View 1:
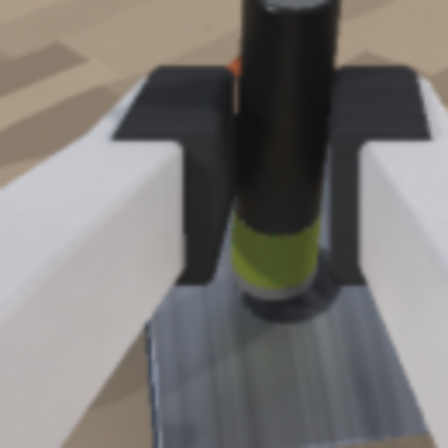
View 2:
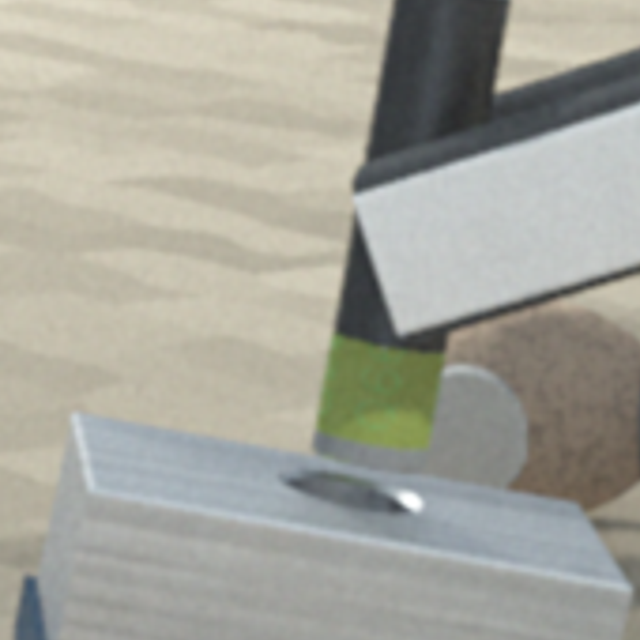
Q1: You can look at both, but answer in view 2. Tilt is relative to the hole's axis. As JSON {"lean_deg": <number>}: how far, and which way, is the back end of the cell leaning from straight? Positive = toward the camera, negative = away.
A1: {"lean_deg": -4}

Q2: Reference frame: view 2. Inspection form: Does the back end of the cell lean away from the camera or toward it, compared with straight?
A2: The back end leans 4° away from the camera.

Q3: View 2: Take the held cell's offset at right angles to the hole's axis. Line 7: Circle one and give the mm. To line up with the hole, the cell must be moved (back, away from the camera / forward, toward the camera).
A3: Back, away from the camera, 1.8 mm

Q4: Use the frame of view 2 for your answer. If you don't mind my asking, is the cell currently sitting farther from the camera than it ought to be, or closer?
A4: closer

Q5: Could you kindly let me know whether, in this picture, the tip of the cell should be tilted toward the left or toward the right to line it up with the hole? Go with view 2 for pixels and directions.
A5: The tip should be tilted toward the left.

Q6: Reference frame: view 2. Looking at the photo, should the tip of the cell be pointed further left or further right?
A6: It should be pointed further left.

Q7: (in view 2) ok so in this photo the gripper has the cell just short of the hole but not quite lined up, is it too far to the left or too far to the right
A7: too far to the right
